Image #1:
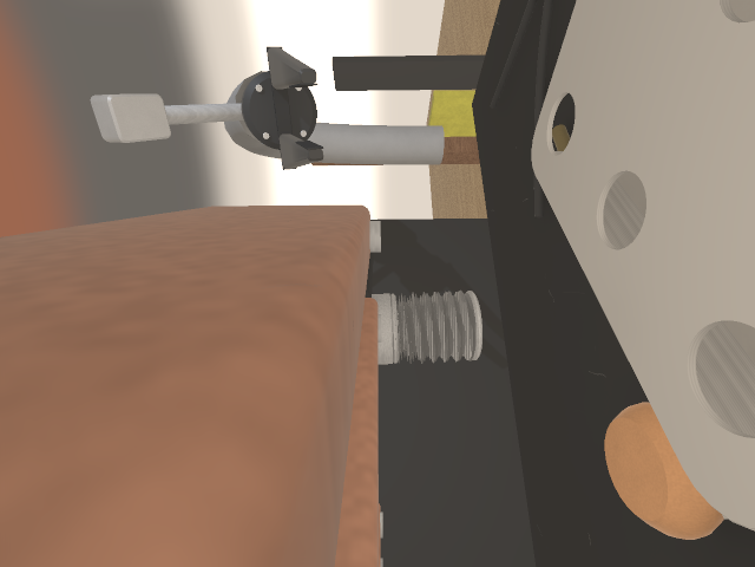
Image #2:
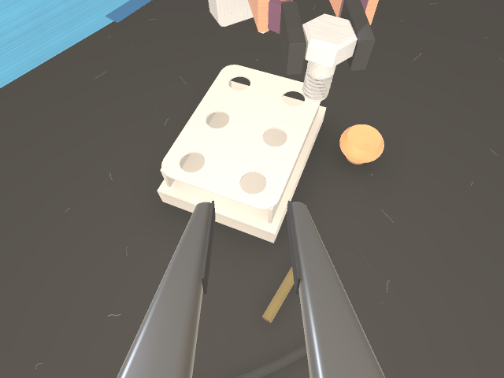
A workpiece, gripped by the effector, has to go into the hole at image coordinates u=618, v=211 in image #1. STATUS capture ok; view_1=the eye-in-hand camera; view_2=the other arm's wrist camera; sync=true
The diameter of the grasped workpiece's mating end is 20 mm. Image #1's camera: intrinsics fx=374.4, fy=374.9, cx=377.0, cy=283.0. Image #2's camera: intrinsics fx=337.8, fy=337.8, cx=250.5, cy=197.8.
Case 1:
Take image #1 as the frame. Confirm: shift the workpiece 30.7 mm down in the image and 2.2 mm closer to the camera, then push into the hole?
No. That move goes the wrong way. Move the workpiece 30.7 mm up in the image and 2.2 mm closer to the camera. Then push it straight in.
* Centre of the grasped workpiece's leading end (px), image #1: [474, 325]
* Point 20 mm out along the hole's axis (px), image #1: [544, 211]
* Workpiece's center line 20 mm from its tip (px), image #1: [402, 327]
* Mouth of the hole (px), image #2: [274, 137]
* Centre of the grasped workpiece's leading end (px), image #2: [314, 92]
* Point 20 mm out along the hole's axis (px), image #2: [276, 120]
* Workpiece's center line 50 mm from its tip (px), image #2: [329, 32]
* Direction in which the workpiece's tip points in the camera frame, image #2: [-0.02, 0.48, 0.88]
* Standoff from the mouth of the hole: 38.4 mm
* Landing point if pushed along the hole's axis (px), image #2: [308, 126]
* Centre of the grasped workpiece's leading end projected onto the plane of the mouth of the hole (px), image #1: [612, 323]
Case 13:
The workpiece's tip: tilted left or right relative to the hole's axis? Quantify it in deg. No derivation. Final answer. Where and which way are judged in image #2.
Left, 2°
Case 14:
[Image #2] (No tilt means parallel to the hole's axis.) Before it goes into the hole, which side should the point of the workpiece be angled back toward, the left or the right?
It should be angled back toward the right.
